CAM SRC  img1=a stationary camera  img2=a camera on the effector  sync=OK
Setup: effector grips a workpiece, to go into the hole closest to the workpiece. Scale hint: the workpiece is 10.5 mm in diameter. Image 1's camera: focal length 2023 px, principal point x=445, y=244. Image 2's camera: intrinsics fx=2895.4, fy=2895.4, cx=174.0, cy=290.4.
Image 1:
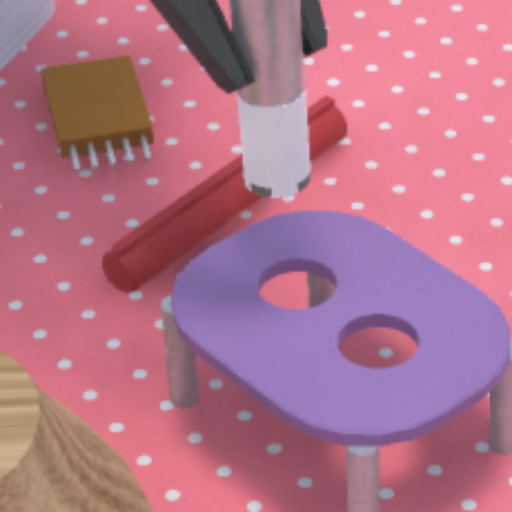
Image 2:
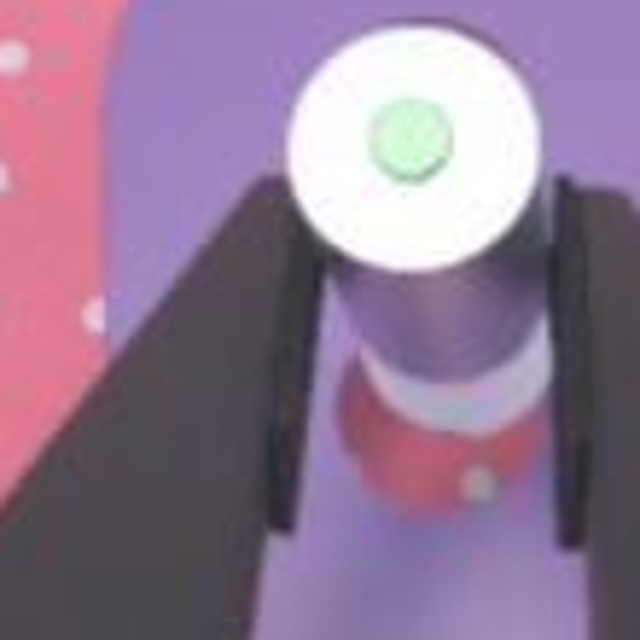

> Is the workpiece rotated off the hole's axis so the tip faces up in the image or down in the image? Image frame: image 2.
up

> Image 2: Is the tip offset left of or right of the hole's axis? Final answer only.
right

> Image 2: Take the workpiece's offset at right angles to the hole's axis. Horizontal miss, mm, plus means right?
2 mm

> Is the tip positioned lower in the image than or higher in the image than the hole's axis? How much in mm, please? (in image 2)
1 mm lower
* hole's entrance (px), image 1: x=297, y=283
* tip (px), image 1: x=277, y=180
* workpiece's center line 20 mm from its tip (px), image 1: x=269, y=72
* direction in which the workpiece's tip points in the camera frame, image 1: [0.01, 0.80, 0.59]
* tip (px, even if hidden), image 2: x=460, y=345
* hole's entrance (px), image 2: x=439, y=409
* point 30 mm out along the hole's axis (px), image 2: x=410, y=290
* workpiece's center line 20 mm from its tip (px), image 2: x=442, y=269
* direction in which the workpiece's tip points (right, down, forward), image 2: [0.14, 0.21, 0.97]
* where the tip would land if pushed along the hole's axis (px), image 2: x=475, y=425
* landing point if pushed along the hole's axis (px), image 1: x=282, y=286
